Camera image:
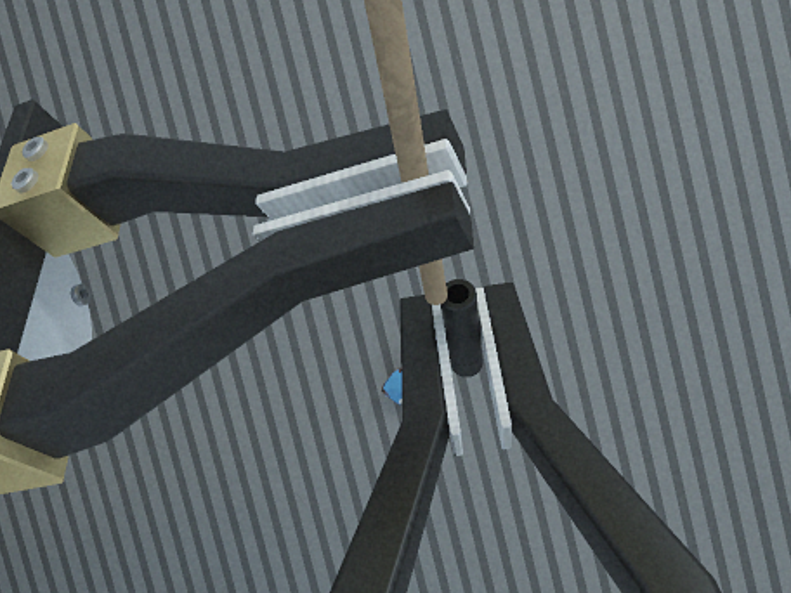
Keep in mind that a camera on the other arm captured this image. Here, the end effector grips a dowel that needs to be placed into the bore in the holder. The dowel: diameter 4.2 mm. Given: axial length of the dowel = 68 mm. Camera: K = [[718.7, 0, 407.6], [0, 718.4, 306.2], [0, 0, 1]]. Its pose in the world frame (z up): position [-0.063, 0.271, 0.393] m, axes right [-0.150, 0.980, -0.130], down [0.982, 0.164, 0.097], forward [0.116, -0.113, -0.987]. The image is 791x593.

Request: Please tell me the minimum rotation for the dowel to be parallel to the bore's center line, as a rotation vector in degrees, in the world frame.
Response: [0, 0, 0]

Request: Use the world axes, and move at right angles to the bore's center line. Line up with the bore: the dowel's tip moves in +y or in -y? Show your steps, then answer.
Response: Move right ≈ 4.0 mm, along [-0.31, 0.95, -0.09]
Move away from the camera ≈ 0.2 mm, along [-0.75, -0.30, -0.59]
y: 4.0 × 0.95 + 0.2 × -0.3 = 3.7 mm
Answer: +y

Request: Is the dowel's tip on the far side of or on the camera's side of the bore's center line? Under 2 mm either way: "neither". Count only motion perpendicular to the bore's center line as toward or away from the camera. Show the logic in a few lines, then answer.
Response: Tip at (436, 295), bore at (457, 293)
Gap along the axis ≈ 1.0 mm
Pushed straight in, it lands at (436, 298)
Its miss has a component of 1.1 px towards the camera
Scale that way ≈ 4.45 px/mm
Offset = 1.1 / 4.45 = 0.2 mm
Answer: neither

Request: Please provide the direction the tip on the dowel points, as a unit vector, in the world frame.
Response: [0.59, 0.12, -0.80]

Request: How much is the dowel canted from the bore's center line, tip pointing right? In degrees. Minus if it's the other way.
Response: 0

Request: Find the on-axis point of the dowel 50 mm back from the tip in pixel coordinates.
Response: (399, 91)

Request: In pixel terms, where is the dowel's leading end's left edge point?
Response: (425, 297)

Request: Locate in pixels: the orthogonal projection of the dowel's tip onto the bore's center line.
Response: (457, 291)
